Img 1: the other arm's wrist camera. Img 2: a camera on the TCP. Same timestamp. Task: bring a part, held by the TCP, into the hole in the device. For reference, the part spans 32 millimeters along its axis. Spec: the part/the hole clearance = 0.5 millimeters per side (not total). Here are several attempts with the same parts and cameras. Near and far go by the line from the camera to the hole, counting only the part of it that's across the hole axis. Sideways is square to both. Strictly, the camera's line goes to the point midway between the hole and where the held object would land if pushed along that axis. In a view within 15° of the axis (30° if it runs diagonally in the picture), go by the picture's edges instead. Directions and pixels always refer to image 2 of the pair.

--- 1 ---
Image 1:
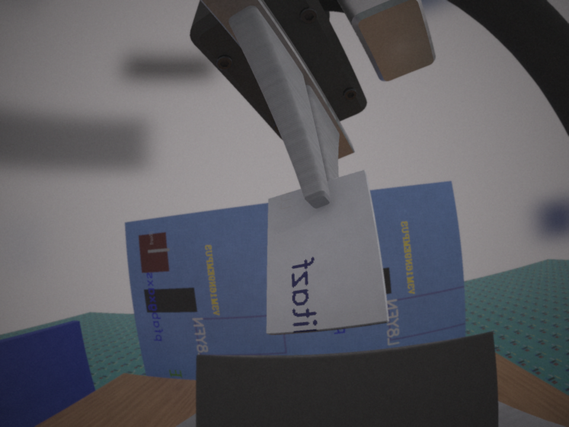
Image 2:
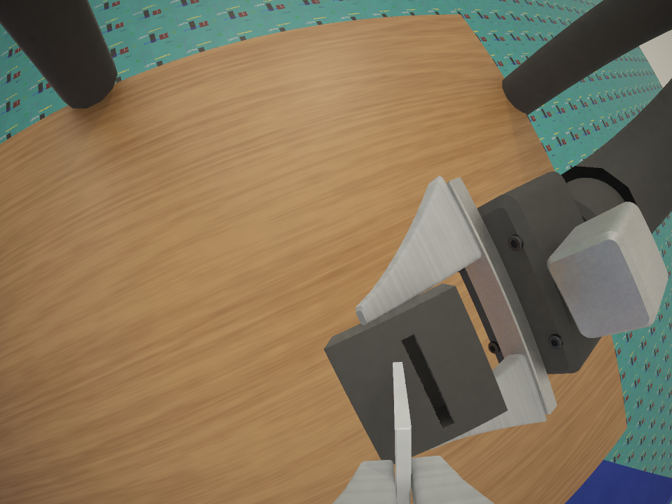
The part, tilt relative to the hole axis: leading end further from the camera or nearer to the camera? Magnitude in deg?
0°
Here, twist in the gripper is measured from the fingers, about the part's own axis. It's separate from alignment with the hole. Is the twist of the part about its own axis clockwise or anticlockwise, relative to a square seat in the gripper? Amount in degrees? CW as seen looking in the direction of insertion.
0°
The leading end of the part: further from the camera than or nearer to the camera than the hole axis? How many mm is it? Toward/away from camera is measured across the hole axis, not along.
2.6 mm further
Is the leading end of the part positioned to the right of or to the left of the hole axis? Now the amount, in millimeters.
8.4 mm left
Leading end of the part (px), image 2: (398, 412)
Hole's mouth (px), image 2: (429, 384)
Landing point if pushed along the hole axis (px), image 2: (397, 405)

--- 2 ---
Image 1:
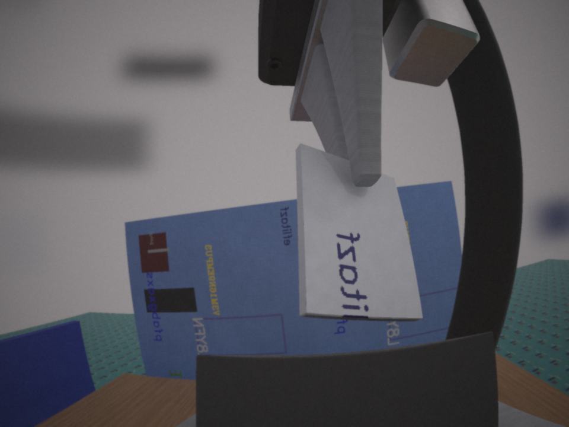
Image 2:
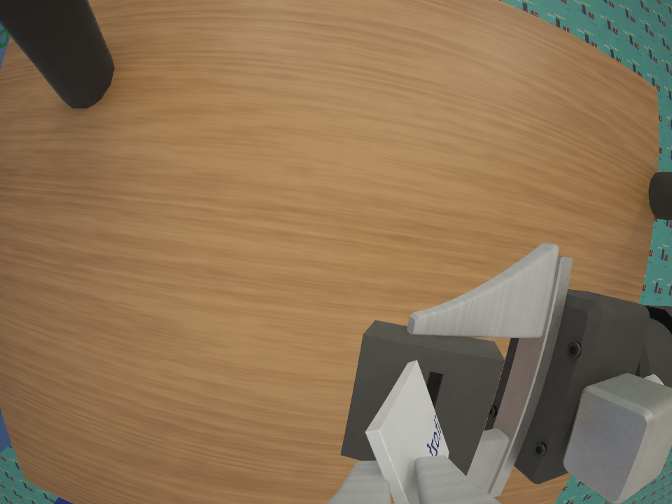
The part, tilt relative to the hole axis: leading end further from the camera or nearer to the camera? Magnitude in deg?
1° further
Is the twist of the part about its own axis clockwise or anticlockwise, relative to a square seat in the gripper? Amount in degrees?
18° anticlockwise
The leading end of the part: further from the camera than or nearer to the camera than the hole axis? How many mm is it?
5.5 mm nearer
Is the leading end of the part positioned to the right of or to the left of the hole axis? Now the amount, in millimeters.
1.0 mm right
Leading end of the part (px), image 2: (429, 409)
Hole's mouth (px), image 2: (424, 419)
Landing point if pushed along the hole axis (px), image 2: (430, 399)

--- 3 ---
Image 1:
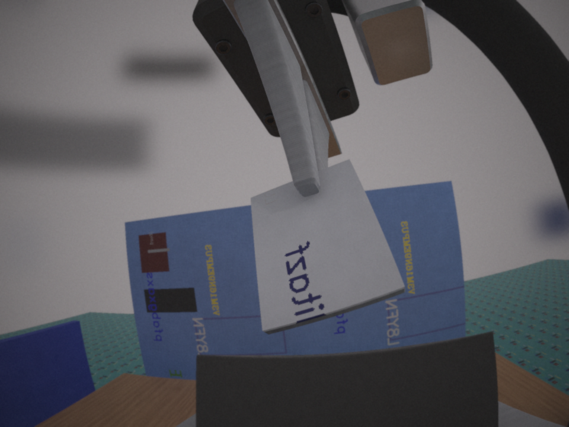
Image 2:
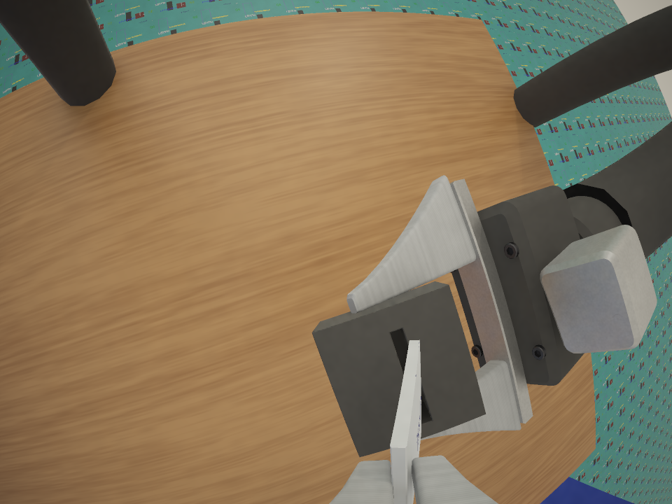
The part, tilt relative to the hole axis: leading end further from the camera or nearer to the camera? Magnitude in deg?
7° nearer
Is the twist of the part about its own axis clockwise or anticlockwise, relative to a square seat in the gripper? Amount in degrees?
2° anticlockwise
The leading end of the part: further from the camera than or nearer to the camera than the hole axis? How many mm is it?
0.2 mm further
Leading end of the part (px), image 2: (416, 389)
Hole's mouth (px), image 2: (412, 379)
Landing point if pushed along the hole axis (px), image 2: (412, 379)

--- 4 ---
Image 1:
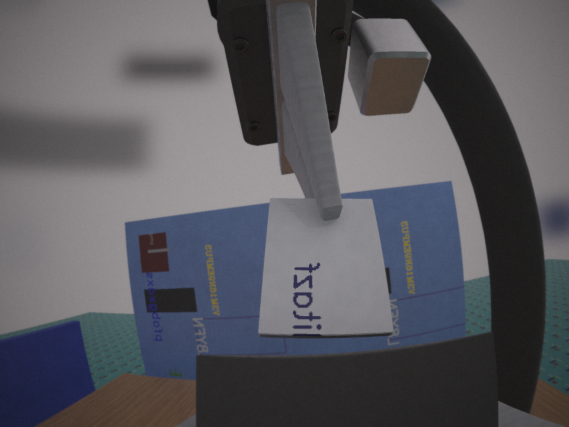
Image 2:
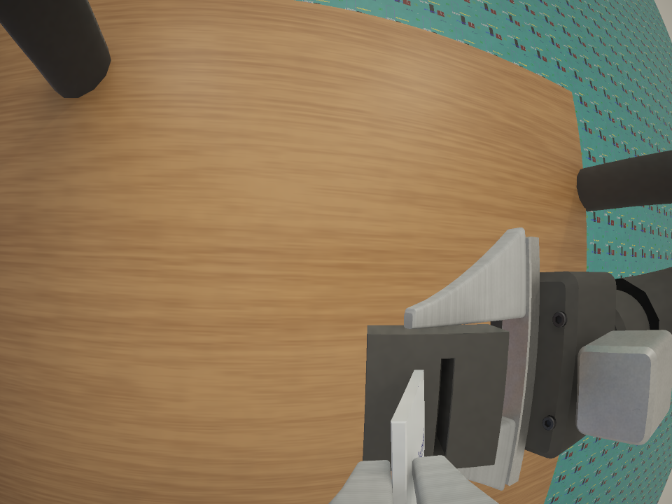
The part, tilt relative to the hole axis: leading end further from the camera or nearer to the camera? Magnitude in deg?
7° further
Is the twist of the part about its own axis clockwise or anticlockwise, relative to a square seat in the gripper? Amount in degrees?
0°
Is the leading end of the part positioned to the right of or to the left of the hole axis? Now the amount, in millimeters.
6.0 mm left
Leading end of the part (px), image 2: (419, 420)
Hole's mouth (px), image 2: (444, 410)
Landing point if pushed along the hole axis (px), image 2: (418, 415)

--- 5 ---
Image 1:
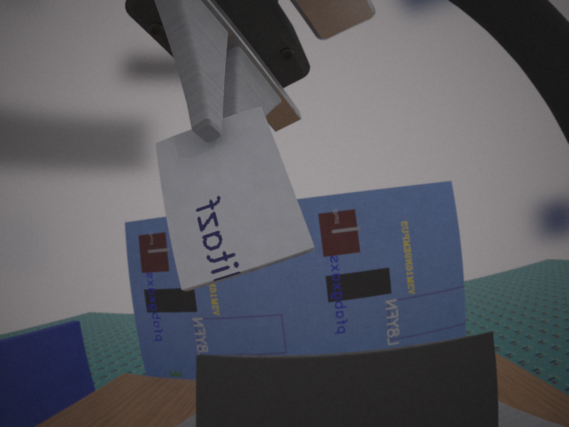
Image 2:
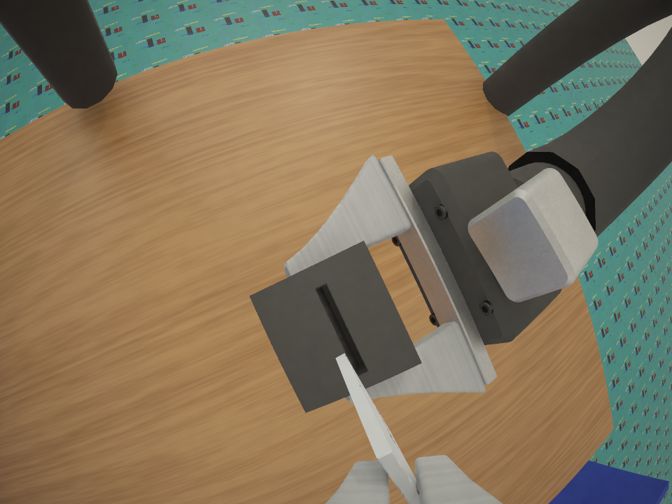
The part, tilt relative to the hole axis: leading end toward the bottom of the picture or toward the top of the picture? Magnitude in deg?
11° up
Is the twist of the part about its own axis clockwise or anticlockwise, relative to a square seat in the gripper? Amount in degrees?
23° anticlockwise
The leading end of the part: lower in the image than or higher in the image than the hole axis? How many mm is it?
12.7 mm lower
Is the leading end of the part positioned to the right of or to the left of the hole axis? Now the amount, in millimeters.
6.2 mm right
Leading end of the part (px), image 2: (364, 397)
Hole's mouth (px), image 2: (341, 331)
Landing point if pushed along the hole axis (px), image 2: (365, 379)
